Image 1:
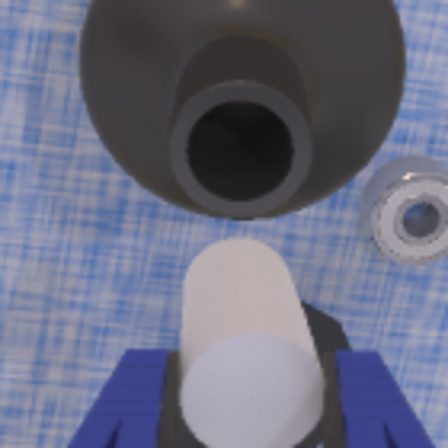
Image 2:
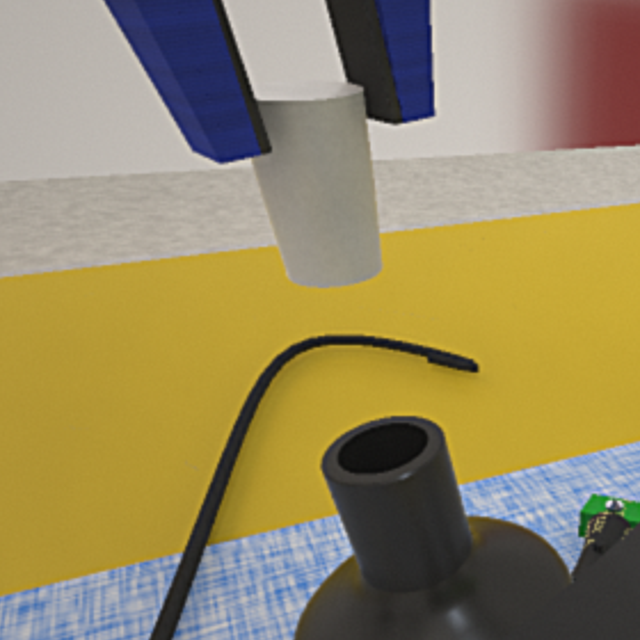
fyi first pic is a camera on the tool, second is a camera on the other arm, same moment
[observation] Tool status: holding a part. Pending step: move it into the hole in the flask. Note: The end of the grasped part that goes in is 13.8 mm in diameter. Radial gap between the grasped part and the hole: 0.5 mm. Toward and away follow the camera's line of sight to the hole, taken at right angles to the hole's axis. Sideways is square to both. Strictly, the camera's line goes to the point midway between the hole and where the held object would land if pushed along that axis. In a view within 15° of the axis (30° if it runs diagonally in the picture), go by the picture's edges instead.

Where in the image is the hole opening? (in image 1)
(240, 151)
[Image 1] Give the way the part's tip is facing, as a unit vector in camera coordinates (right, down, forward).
[-0.06, -0.32, 0.94]
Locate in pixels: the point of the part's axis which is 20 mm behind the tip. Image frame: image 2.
(303, 112)
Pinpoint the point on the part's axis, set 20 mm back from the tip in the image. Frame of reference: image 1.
(251, 382)
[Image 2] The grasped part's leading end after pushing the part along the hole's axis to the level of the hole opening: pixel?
(395, 458)
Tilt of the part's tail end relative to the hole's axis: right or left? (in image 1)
Right
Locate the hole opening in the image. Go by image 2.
(383, 447)
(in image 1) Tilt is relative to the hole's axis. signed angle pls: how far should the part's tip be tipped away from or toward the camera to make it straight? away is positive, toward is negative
+3°
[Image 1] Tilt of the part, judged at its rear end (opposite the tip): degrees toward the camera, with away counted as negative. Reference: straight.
-3°
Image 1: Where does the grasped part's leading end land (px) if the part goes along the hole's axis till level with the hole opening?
(239, 183)
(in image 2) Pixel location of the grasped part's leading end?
(335, 270)
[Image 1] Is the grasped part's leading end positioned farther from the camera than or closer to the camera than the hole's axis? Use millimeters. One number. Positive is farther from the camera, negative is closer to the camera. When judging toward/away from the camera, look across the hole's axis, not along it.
4.7
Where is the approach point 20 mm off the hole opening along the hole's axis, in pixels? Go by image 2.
(347, 338)
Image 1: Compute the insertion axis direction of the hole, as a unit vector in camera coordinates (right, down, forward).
[0.02, -0.27, 0.96]
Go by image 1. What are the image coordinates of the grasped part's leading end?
(237, 285)
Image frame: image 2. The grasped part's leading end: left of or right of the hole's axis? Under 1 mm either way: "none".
Right
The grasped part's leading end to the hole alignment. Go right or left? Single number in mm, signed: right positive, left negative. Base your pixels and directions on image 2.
-1.3
